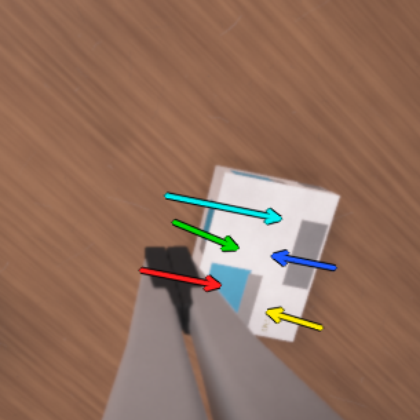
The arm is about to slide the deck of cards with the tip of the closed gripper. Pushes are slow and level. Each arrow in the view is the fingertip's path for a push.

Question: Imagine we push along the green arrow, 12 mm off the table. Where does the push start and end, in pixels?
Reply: From (174, 222) to (235, 247)

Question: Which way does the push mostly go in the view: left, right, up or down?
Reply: right

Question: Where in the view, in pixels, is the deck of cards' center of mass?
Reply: (254, 253)

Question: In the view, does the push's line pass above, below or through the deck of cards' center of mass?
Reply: Through it

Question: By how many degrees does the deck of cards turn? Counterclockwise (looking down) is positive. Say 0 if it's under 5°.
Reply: 0
